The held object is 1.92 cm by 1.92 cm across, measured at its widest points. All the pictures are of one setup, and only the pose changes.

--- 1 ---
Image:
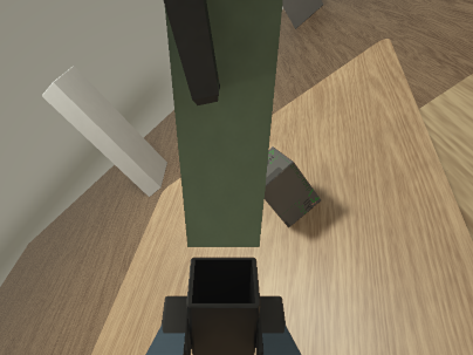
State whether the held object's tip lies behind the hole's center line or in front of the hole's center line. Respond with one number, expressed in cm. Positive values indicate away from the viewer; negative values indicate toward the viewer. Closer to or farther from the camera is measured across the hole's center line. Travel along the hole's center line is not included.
0.0

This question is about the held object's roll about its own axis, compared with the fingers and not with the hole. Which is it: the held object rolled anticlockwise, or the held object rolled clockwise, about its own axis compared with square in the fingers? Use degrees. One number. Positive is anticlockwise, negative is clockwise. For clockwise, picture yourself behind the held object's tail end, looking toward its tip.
0

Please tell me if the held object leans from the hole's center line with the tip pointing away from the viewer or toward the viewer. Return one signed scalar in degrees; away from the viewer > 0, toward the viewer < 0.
0

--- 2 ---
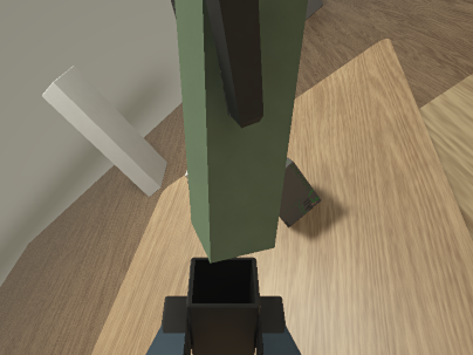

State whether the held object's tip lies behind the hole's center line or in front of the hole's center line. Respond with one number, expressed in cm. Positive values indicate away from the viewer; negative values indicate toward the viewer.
0.1

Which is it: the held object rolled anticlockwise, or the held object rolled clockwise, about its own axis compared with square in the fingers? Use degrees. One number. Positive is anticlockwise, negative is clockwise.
0

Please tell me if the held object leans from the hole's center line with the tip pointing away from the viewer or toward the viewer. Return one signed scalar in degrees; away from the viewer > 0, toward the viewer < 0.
-1

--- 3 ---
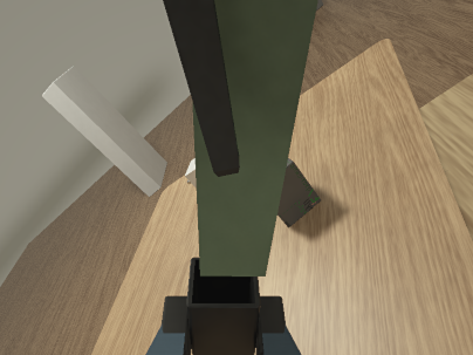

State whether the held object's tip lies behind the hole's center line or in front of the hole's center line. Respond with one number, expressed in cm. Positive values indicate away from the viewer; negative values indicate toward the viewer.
0.1

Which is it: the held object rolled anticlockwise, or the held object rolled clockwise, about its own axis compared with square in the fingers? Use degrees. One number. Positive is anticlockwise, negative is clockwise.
0

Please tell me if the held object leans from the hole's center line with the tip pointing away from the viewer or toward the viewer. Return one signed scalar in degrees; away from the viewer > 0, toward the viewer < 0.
7

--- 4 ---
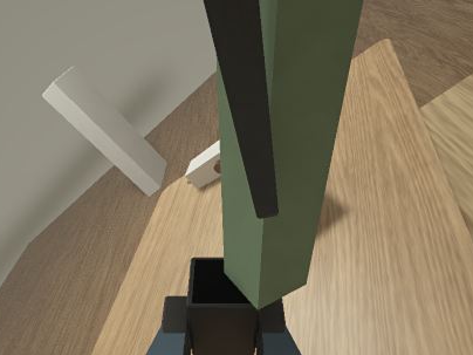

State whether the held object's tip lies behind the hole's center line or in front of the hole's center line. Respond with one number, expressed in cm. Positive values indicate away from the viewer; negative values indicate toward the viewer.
0.1

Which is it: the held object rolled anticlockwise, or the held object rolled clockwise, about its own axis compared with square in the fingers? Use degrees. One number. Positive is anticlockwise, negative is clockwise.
32

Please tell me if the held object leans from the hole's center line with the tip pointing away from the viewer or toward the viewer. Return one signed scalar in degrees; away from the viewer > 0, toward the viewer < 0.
0

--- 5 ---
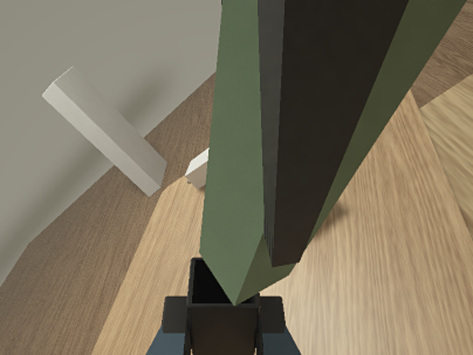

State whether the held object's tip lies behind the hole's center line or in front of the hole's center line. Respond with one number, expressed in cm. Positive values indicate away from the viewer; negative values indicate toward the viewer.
-0.6

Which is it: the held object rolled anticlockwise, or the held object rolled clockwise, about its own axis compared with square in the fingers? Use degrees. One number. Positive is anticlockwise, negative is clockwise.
23

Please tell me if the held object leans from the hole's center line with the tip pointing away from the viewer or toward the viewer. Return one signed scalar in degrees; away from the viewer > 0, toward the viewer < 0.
19

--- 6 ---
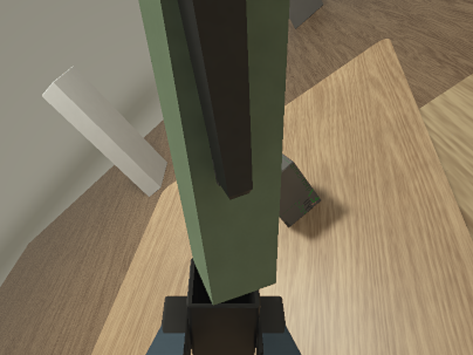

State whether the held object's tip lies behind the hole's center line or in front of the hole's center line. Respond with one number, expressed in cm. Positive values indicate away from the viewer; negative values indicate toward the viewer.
-0.6

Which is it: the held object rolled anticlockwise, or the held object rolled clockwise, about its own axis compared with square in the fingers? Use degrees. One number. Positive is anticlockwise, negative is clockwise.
0

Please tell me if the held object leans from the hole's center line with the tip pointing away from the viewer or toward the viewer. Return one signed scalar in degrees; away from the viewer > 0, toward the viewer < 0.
4
